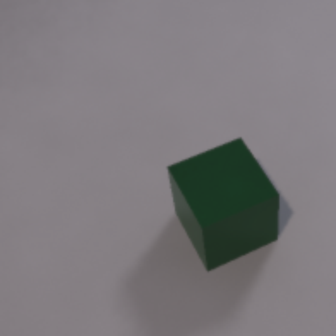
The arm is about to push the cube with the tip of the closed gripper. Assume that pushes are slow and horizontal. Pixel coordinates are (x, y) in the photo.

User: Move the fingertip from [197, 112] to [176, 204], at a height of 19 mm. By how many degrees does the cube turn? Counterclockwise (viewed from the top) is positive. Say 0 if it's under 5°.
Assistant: 42
